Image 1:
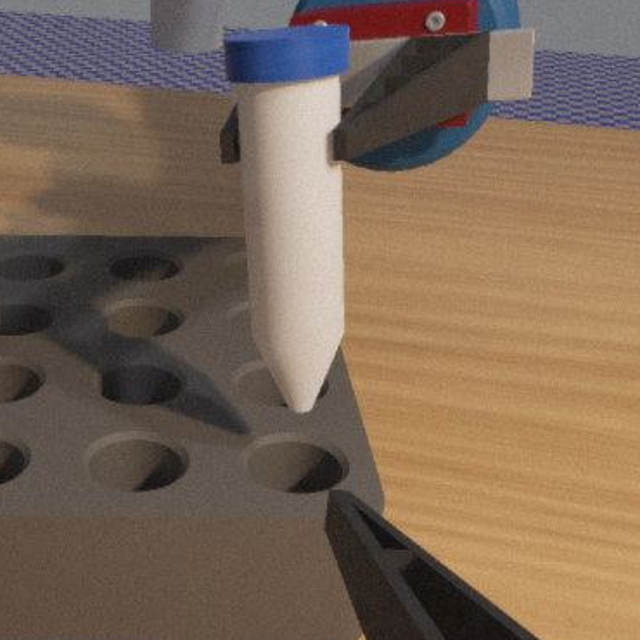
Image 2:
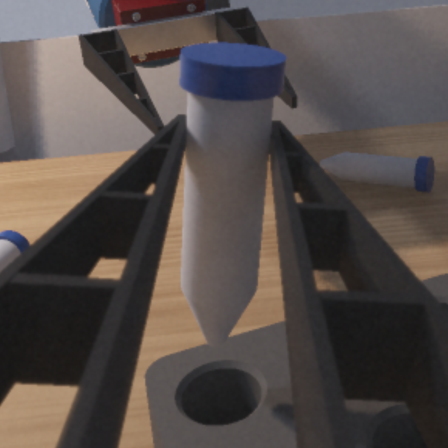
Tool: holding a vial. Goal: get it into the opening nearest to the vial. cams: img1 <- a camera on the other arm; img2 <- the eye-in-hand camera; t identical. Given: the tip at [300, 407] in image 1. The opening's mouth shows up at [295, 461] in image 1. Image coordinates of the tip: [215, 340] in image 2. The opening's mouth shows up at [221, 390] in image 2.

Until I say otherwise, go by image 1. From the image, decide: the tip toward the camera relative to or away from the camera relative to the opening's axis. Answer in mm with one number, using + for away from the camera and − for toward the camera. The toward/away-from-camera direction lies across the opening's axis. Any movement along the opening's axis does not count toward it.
-0.6

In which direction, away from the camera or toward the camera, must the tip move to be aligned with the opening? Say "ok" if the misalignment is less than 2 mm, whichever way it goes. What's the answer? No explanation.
ok

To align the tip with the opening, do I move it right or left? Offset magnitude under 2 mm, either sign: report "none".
none
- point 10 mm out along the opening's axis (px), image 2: [218, 360]
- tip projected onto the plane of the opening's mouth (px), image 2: [220, 389]
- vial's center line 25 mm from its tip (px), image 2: [220, 266]
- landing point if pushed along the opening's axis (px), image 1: [295, 463]
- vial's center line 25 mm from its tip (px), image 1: [296, 309]

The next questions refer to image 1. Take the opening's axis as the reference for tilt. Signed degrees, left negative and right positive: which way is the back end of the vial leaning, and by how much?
-7°

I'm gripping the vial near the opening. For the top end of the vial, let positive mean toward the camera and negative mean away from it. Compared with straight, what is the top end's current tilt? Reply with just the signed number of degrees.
-7

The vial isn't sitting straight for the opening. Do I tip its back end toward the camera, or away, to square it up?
Toward

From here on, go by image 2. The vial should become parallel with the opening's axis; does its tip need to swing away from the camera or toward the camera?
toward

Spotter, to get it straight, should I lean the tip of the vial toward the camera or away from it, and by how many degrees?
Toward the camera, 6°
